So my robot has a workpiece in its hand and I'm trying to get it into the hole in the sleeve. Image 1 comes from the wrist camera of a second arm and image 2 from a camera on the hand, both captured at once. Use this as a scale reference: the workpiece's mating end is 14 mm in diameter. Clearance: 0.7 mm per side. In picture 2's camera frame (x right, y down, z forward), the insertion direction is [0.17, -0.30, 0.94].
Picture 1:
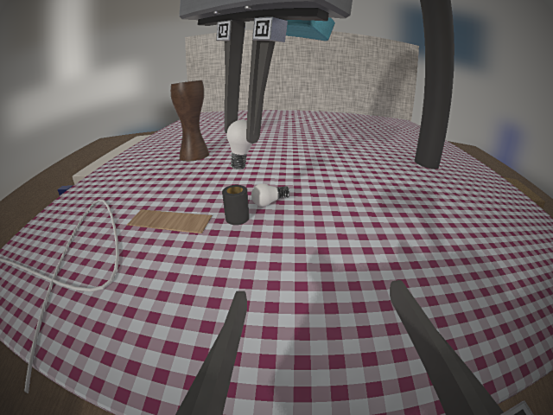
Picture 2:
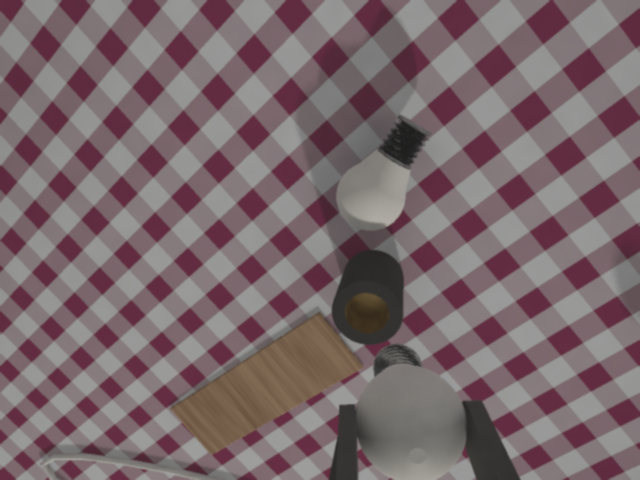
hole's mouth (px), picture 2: [366, 313]
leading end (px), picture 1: [237, 166]
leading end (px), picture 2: [396, 365]
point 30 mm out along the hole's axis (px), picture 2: [358, 359]
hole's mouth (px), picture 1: [234, 190]
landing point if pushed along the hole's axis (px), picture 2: [398, 320]
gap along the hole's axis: 2.78 cm

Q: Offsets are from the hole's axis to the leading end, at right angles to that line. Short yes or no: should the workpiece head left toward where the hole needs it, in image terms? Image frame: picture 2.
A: Yes

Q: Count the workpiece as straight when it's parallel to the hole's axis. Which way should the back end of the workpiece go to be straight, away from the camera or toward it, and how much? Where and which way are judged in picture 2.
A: Away from the camera, 7.8 degrees.

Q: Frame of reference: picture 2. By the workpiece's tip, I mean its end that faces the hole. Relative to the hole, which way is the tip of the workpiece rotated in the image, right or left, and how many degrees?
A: Left, 6.0 degrees

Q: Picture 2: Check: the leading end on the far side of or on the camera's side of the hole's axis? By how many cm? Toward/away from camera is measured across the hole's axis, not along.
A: 0.13 cm to the far side

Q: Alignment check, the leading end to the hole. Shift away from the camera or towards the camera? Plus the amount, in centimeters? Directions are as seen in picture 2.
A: 0.13 cm towards
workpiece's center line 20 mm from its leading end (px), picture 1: [240, 145]
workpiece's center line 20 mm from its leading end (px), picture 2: [404, 400]
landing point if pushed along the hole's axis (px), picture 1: [239, 194]

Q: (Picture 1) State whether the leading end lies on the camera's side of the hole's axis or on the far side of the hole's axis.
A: camera's side

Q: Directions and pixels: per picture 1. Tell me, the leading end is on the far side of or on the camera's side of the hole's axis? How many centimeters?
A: 1.00 cm to the camera's side
